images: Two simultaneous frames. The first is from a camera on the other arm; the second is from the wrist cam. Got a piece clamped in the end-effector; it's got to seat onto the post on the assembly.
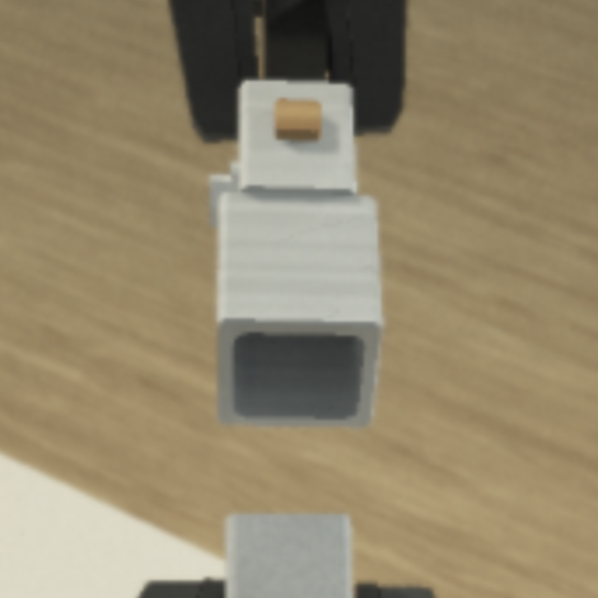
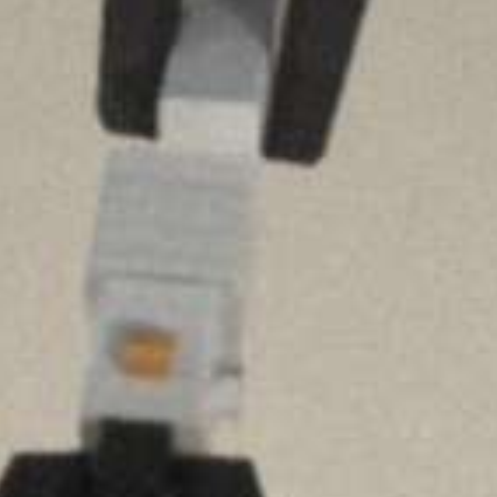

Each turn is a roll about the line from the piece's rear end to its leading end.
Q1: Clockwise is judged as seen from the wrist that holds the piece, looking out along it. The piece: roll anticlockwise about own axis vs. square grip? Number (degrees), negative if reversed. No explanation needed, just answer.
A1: 2

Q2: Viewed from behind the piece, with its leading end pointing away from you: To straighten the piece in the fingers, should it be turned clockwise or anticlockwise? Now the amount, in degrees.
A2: 2 degrees clockwise
